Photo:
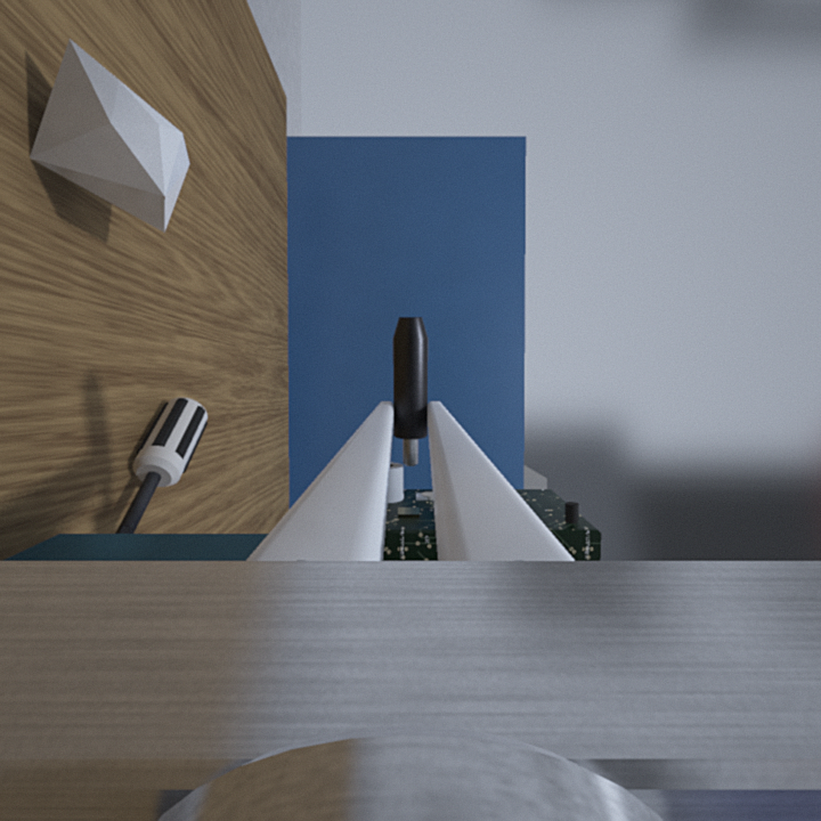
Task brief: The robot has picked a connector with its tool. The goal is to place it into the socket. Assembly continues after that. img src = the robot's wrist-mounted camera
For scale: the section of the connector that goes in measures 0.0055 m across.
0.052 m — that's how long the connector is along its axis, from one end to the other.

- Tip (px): (410, 464)
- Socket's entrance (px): (385, 465)
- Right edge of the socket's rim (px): (393, 465)
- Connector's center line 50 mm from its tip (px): (410, 323)
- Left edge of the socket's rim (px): (376, 465)
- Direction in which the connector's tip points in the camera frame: [0.00, 0.98, 0.21]
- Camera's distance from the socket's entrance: 18.4 cm
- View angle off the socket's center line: 79°
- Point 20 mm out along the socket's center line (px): (384, 410)
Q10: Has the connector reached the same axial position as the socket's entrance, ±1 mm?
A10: Yes
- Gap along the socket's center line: 0.4 mm
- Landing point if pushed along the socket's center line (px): (410, 465)
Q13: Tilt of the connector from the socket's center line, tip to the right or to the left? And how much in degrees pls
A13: 0°
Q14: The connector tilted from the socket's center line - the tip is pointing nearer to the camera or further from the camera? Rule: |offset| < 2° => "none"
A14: Further
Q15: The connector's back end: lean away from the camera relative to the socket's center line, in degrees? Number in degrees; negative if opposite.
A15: -7
